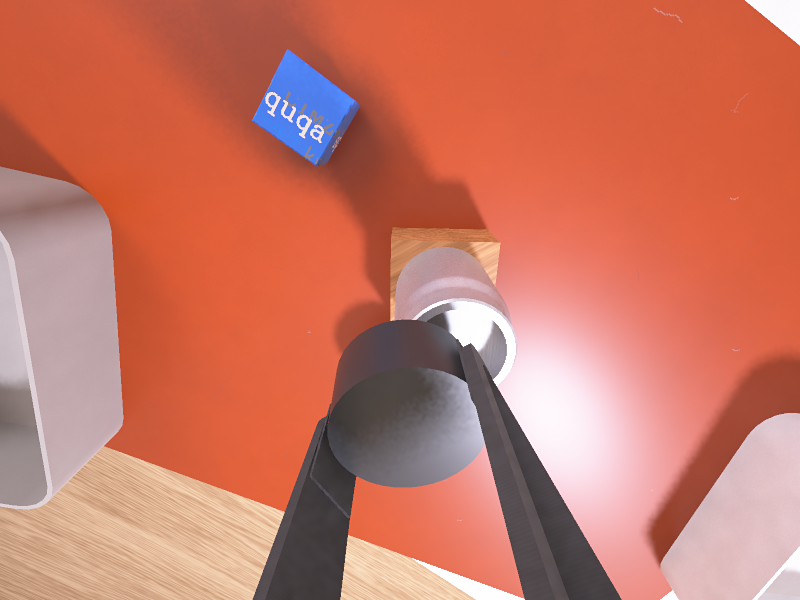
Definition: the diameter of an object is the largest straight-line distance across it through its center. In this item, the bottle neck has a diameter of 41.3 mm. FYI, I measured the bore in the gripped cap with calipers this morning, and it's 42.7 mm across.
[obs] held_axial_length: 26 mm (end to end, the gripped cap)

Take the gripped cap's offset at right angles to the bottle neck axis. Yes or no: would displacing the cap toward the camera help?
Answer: Yes

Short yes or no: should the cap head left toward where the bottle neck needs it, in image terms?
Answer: No

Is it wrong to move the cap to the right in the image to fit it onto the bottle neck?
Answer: No

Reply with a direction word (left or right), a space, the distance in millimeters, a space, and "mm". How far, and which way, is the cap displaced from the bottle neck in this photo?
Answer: left 19.7 mm

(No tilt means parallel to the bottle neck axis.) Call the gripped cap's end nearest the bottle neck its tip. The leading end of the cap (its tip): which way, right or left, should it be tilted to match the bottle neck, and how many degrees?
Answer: Right, 3°

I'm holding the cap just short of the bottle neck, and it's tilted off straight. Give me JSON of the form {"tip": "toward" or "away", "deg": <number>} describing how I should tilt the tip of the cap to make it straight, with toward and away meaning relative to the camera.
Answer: {"tip": "away", "deg": 5}

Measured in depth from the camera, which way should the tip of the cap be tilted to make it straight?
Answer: Away from the camera
